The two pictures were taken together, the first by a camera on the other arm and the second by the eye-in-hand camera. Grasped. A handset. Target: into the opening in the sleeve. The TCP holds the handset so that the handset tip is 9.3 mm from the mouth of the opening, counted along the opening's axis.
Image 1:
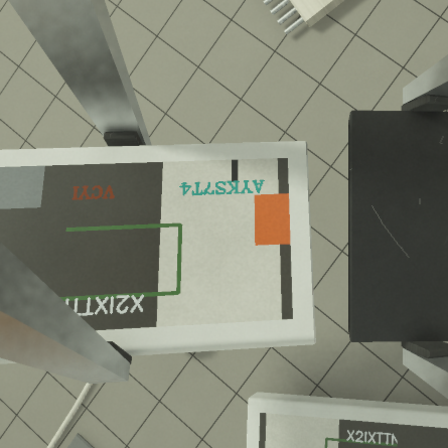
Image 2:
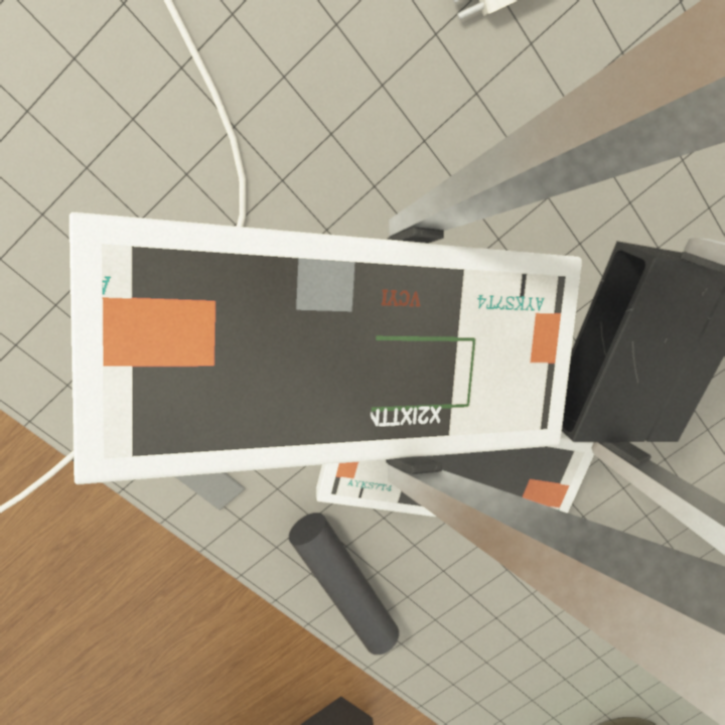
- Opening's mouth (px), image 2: (593, 345)
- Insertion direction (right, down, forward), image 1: [1.00, 0.00, 0.06]

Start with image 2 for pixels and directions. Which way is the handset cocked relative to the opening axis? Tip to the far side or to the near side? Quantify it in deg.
0.8° to the far side
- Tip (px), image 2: (557, 351)
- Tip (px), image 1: (311, 239)
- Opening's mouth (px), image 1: (349, 226)
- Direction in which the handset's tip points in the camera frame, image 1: [0.99, -0.04, 0.09]

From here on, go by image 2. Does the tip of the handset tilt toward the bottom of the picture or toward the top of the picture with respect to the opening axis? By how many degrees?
3.0° up

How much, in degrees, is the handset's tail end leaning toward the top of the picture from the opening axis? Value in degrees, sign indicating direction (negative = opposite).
-3.0

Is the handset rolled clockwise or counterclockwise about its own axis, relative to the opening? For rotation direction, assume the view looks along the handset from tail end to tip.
Counterclockwise
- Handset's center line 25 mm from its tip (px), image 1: (209, 244)
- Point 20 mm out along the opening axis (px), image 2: (534, 340)
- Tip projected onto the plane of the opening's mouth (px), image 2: (584, 353)
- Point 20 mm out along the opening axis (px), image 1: (267, 226)
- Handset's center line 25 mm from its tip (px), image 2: (480, 351)

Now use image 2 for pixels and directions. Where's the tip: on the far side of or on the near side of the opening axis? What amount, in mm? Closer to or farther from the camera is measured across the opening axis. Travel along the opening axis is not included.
3.0 mm to the far side

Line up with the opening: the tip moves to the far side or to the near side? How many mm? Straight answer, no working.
3.0 mm to the near side

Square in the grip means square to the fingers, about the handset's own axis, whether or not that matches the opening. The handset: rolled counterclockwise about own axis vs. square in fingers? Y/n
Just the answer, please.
No
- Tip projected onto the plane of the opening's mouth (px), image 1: (348, 239)

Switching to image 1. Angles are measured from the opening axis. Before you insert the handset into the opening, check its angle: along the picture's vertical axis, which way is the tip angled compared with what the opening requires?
Up

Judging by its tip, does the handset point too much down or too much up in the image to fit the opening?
up
